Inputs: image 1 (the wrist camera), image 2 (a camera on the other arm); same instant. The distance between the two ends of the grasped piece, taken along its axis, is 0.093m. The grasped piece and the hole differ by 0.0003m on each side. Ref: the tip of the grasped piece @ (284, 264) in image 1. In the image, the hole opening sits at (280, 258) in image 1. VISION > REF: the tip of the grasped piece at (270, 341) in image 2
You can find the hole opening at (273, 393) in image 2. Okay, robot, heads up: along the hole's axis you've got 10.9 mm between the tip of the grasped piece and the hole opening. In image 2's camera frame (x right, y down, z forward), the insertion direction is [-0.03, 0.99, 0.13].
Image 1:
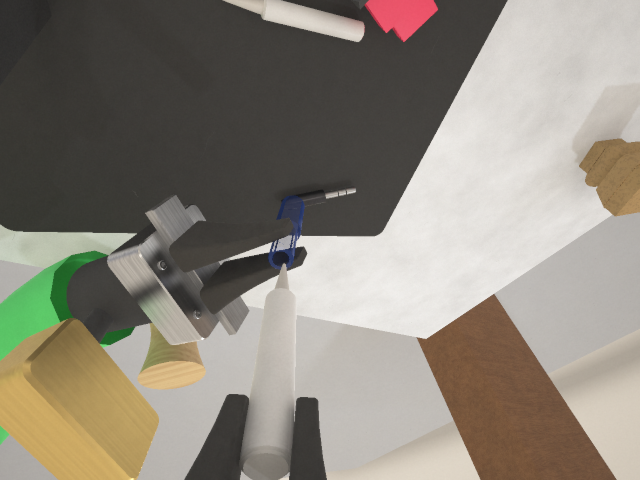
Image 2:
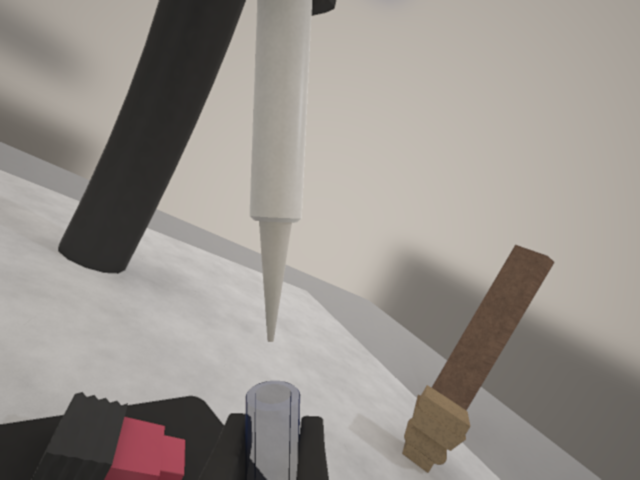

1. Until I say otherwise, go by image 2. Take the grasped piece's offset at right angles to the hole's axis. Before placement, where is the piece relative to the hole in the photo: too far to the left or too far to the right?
It's too far to the left.

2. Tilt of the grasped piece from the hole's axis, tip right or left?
left

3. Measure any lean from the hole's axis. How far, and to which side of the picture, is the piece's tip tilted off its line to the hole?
2° to the left

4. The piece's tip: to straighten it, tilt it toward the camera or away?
Away, by 3°.

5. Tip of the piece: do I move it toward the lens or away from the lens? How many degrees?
Away from the lens, 3°

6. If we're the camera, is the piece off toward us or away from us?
away from us

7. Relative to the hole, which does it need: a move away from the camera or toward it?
toward

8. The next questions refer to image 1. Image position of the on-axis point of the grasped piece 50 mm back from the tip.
(277, 338)

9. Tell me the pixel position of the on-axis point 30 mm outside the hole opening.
(272, 293)

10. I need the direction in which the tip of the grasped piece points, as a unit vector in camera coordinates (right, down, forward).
[-0.05, -0.41, 0.91]

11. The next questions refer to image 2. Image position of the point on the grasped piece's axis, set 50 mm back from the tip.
(279, 122)

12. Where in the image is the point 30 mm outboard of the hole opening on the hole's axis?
(274, 263)

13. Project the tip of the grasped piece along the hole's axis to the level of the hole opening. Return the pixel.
(270, 384)

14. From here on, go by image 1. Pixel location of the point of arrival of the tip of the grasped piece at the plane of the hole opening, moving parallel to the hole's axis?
(286, 254)

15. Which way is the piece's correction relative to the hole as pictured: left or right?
Left
